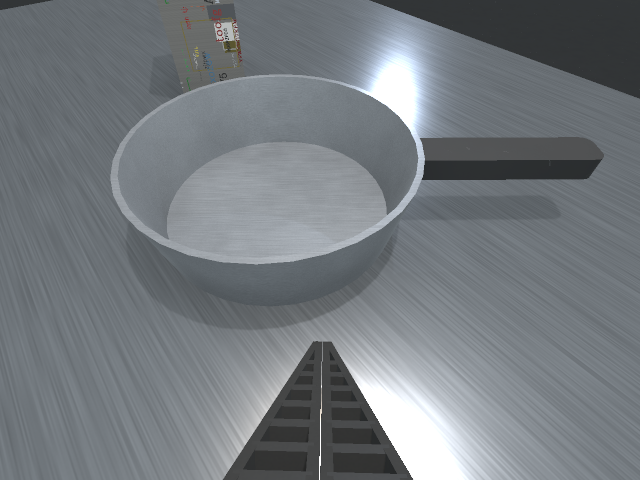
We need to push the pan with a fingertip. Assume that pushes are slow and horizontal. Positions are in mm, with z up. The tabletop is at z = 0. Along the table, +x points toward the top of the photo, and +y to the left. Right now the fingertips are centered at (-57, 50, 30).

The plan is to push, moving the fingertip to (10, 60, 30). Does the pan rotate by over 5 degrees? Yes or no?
No

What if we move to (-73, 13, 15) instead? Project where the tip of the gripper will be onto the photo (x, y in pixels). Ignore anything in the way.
(411, 403)
